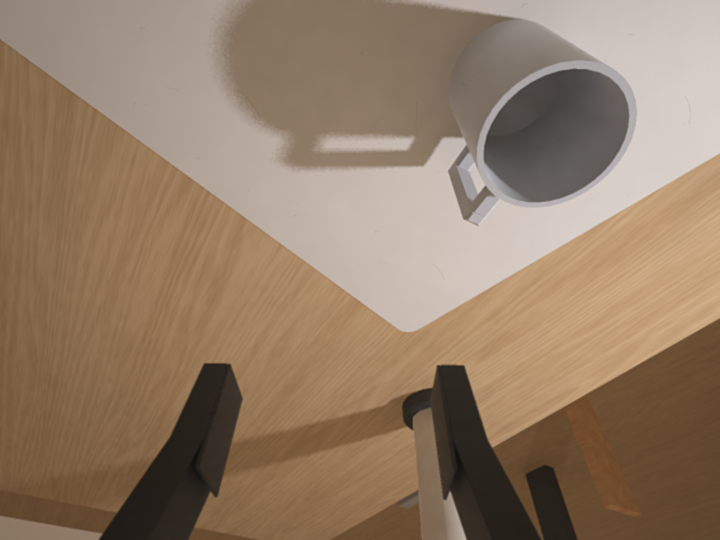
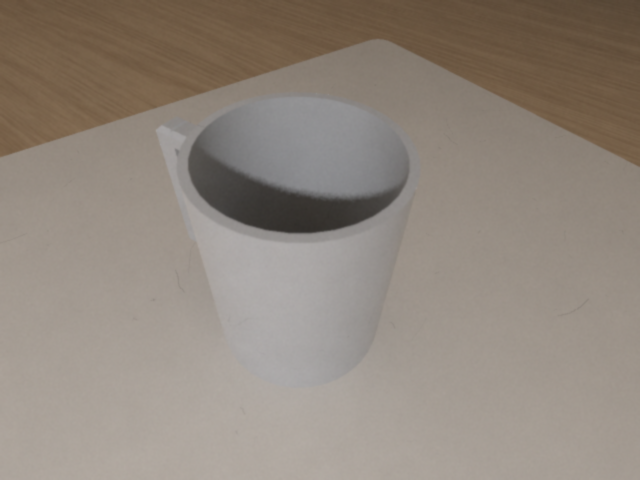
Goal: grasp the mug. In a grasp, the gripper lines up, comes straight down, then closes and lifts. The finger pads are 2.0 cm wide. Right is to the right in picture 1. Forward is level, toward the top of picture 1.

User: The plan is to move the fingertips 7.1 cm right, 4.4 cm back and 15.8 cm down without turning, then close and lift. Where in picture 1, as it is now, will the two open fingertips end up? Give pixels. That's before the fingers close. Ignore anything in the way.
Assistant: (405, 224) and (499, 224)

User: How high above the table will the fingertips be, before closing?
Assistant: 7.1 cm

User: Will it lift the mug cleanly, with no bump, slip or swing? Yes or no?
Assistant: No
